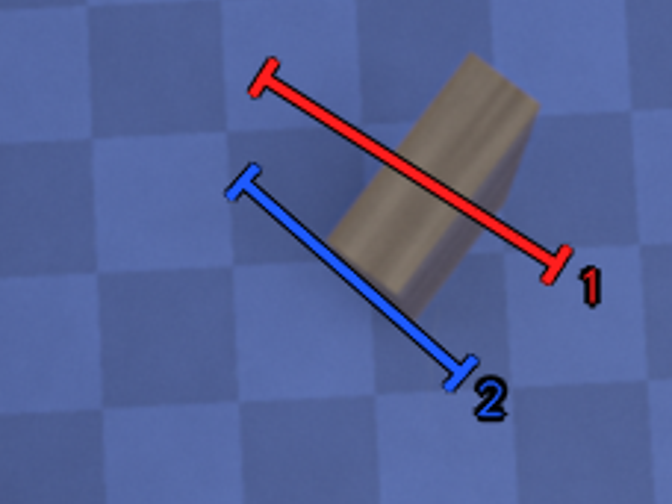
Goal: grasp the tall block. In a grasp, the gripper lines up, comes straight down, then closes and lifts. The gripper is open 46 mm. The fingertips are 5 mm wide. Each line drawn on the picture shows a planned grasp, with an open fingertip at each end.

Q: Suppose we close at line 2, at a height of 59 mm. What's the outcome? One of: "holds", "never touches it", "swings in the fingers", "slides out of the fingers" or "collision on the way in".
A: holds
